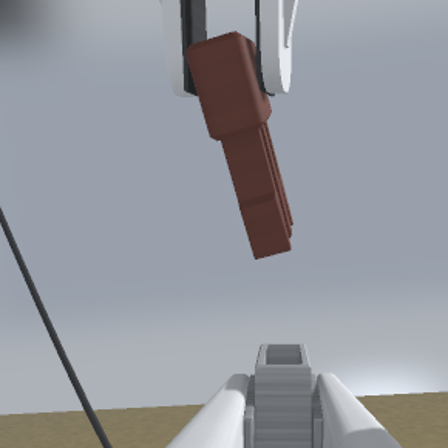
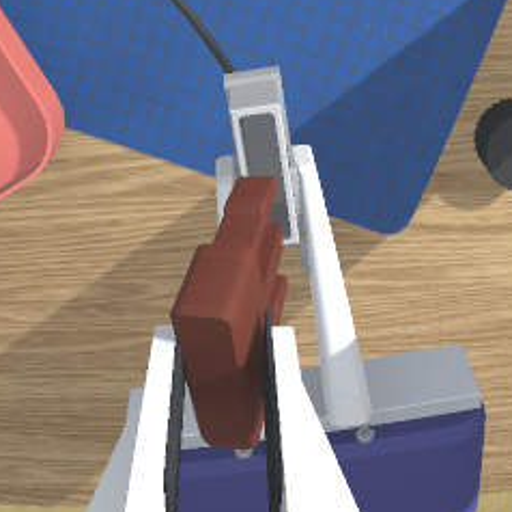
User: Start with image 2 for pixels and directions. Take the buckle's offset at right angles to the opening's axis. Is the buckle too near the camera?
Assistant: No

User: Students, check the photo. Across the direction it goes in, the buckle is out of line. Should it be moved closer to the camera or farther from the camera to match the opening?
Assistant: Closer

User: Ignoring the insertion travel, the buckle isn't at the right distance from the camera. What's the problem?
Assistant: It's too far from the camera.

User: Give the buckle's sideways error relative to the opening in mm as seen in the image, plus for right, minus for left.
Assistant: -1.3 mm

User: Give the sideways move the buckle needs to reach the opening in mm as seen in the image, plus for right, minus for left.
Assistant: +1.3 mm

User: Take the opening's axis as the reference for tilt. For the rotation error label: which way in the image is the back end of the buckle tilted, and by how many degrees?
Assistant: Left, 14°

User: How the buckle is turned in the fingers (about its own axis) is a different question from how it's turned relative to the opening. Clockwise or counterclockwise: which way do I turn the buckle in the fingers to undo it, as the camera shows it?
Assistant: clockwise

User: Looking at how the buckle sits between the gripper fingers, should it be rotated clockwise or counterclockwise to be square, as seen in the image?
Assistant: Clockwise

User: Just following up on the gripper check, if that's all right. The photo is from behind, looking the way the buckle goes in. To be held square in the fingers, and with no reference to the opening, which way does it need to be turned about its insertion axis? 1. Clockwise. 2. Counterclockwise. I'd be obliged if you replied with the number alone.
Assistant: 1

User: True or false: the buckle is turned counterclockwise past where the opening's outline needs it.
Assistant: False

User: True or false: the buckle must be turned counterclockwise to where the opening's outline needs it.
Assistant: True

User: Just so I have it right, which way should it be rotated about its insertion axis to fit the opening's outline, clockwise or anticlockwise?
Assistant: Anticlockwise

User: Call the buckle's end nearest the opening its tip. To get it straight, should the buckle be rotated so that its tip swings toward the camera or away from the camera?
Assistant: Away from the camera

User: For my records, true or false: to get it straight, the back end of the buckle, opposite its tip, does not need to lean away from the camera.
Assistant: True

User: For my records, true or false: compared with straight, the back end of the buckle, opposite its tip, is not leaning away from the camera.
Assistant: False
